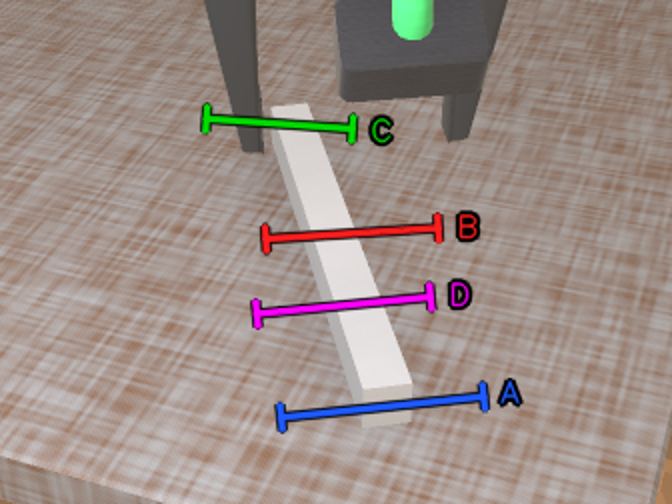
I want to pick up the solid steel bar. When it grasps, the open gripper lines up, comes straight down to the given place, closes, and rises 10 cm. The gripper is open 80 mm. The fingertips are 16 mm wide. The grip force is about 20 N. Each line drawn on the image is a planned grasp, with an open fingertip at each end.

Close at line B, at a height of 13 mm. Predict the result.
It's held firmly, and lifts cleanly.
